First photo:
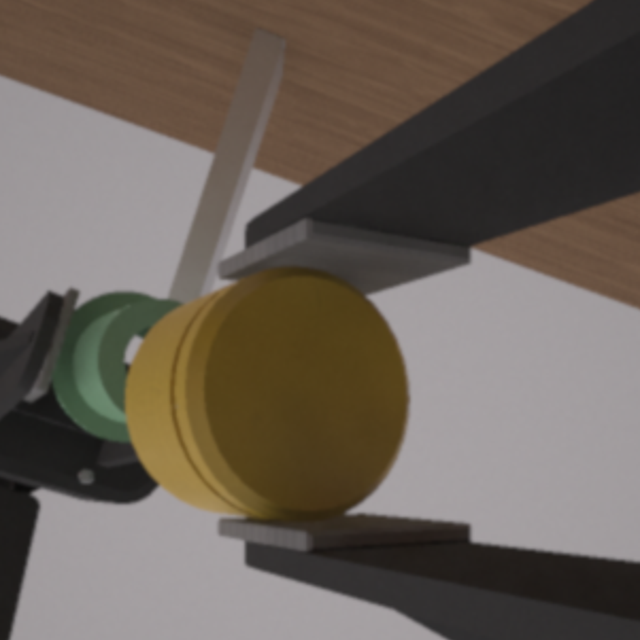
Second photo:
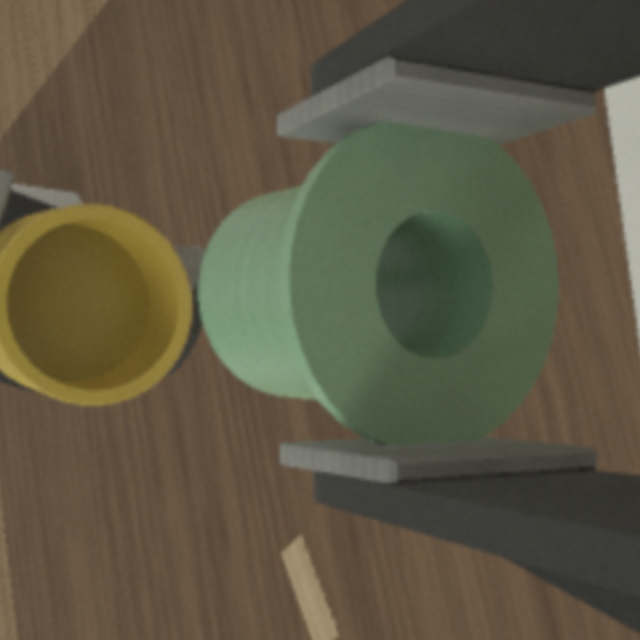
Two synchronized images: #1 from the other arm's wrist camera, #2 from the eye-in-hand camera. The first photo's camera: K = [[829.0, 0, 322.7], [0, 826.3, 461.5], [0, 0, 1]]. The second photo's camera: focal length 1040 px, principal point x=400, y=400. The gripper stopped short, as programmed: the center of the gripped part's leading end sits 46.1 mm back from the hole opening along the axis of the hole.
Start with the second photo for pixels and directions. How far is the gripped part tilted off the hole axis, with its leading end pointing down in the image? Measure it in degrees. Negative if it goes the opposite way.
3

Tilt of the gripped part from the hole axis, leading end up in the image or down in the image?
down

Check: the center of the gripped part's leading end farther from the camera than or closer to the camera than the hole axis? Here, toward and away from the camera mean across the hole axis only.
farther

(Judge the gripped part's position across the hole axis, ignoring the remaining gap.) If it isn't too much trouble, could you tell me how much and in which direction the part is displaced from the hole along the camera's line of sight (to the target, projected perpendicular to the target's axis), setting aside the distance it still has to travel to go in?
12.7 mm away from the camera

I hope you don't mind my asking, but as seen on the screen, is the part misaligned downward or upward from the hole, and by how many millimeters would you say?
Upward, 3.0 mm

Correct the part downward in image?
Yes

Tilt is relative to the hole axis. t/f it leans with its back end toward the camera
false

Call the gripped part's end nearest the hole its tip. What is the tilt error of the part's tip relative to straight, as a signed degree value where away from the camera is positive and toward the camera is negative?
-5°

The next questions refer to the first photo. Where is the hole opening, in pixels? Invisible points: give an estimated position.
x=230, y=405

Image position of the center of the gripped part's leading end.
x=162, y=362

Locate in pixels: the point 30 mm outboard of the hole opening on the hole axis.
x=159, y=415

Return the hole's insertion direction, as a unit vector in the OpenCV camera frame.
[0.51, 0.00, -0.86]

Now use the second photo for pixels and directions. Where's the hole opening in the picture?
x=96, y=305

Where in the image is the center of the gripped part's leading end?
x=292, y=294

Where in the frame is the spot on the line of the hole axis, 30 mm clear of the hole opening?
x=153, y=310

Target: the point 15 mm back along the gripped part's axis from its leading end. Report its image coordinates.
x=358, y=290

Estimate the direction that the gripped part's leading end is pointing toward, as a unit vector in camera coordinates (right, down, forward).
[-0.58, -0.05, 0.81]

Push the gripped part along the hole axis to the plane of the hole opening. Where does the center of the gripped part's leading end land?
x=175, y=291

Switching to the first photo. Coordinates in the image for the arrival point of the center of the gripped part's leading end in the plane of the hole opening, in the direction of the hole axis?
x=269, y=331

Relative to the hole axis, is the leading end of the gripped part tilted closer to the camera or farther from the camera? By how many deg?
5° closer
